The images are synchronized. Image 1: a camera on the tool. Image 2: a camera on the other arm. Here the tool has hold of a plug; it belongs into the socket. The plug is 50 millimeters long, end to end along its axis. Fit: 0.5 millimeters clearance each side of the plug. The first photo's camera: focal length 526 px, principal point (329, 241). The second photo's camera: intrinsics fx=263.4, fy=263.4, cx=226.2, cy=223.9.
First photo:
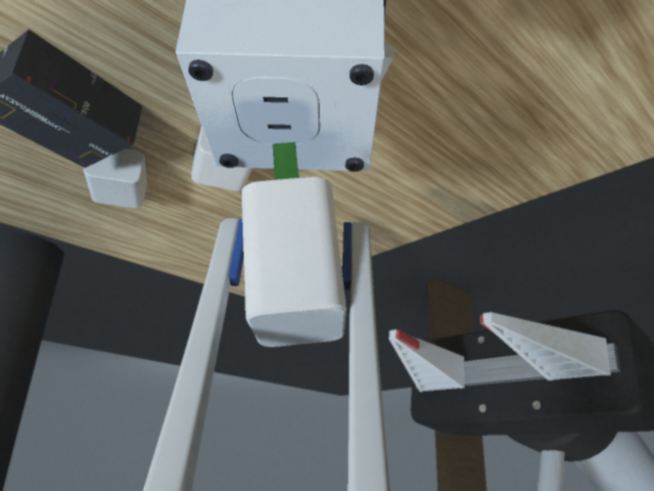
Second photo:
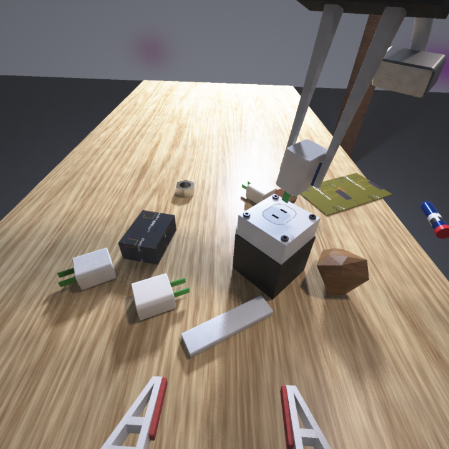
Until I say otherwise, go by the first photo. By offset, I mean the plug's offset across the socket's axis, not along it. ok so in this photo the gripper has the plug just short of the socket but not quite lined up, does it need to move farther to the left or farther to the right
farther to the left

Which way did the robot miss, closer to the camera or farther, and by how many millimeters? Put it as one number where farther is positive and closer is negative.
-4.0 mm

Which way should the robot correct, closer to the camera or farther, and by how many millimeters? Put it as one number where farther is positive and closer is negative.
+4.0 mm

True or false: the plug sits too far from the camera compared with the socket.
False

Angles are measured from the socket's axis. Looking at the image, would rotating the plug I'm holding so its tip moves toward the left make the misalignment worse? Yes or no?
Yes
